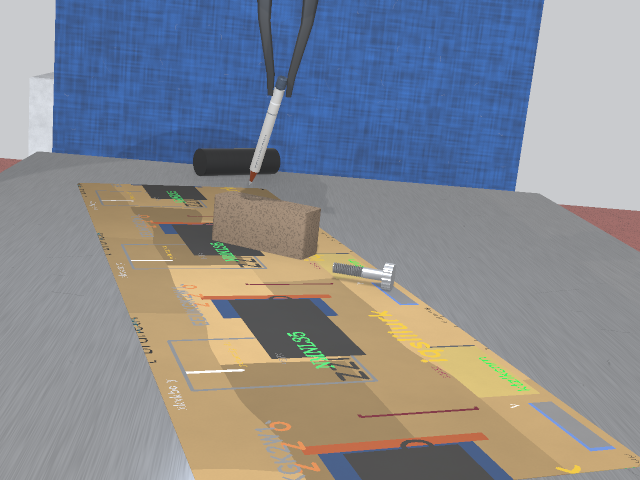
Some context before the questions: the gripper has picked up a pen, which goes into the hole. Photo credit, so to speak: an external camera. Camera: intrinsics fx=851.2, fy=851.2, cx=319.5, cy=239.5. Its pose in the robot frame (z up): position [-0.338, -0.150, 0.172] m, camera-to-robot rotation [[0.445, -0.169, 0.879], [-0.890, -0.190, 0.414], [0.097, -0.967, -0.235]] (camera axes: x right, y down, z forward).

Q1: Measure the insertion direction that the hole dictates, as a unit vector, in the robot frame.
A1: [0.00, 0.00, -1.00]
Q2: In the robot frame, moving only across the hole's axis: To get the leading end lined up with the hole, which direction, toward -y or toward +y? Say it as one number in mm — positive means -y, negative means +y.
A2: +3.3
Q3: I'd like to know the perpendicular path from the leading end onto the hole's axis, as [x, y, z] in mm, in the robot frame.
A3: [1.8, -3.3, 0.0]
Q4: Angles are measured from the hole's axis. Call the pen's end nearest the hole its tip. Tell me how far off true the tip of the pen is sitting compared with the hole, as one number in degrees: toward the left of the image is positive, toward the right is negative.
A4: 11°
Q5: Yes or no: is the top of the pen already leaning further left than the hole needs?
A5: no
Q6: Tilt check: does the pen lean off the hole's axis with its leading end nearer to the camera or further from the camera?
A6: further
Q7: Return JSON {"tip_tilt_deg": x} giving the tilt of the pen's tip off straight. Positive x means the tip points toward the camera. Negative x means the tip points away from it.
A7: {"tip_tilt_deg": -17}
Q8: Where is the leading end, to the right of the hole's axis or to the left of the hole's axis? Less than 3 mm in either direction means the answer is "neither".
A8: left
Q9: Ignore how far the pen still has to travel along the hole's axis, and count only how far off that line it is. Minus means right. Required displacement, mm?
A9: -3.7 mm
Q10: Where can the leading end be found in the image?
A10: (249, 184)
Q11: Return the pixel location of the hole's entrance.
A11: (253, 198)
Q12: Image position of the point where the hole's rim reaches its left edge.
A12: (244, 197)
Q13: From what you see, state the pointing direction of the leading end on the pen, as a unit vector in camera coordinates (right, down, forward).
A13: [-0.31, 0.82, 0.48]
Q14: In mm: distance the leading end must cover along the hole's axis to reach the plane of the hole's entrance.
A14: 11.0 mm
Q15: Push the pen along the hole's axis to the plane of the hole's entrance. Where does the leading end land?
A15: (248, 198)
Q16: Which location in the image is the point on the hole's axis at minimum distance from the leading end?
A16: (254, 185)
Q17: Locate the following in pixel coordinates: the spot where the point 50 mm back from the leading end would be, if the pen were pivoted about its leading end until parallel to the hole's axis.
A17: (254, 122)
